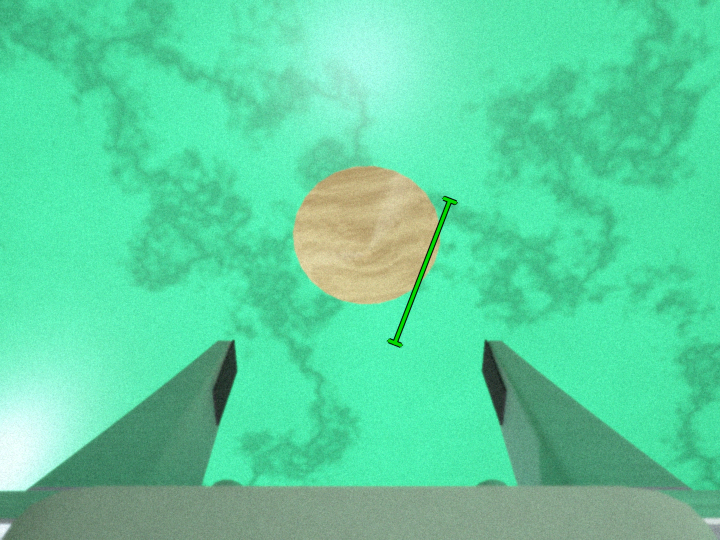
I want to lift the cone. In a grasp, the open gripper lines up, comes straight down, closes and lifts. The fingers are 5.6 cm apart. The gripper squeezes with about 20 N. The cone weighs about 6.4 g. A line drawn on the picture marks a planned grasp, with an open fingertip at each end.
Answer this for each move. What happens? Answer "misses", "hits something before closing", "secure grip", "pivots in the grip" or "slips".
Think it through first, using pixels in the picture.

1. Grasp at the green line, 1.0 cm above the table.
Open fingertips: [394, 342] and [449, 200]
Way in: clear.
Between the pads: nothing. They close 0.5 cm short of it.
Answer: misses
